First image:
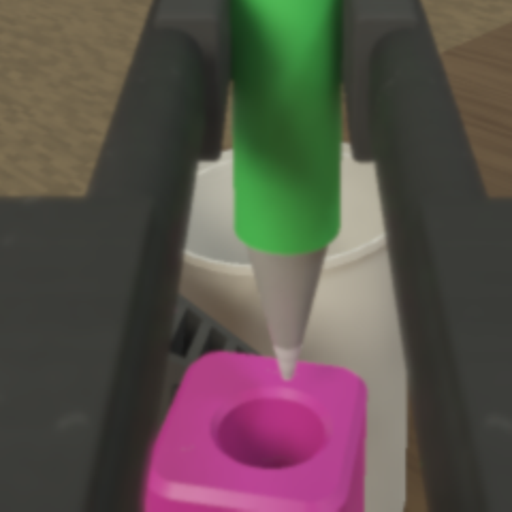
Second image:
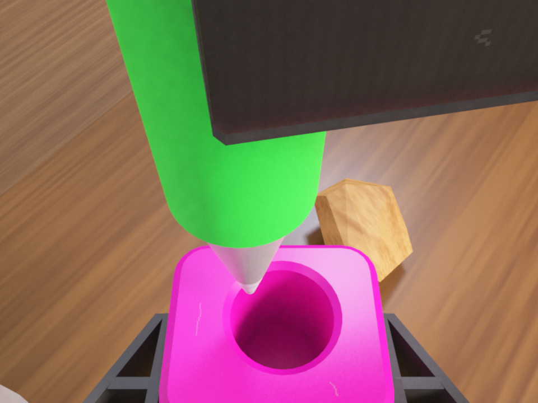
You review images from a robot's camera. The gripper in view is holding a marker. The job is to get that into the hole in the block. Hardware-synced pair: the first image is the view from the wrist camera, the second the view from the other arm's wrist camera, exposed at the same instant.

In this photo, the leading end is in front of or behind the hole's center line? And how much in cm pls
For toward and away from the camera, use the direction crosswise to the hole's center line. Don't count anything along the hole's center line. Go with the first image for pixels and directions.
Behind, 0.44 cm
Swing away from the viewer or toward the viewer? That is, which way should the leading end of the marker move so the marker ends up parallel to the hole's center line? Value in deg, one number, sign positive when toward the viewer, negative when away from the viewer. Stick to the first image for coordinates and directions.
0
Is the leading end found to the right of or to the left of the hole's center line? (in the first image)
Right
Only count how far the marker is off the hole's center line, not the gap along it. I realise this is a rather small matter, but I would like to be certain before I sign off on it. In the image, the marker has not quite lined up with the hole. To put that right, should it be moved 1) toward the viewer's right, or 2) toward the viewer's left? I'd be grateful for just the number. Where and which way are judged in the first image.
2
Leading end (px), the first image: [287, 376]
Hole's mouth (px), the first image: [271, 426]
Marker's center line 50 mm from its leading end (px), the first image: [286, 70]
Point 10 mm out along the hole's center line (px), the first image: [271, 369]
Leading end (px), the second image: [249, 289]
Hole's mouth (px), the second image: [282, 313]
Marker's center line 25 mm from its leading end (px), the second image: [242, 186]
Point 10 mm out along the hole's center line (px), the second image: [283, 285]
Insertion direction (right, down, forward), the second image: [0.00, 0.58, 0.81]
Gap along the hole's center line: 0.55 cm
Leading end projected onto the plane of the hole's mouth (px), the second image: [251, 304]
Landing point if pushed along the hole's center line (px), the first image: [287, 406]
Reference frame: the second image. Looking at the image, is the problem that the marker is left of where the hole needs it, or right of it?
It's left of it.
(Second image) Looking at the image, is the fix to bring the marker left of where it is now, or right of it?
The fix is to bring it right.
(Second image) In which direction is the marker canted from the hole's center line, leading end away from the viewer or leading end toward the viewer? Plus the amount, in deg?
0 degrees
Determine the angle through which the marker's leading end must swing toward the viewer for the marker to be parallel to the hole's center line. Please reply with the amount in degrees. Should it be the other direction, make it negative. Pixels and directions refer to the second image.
0
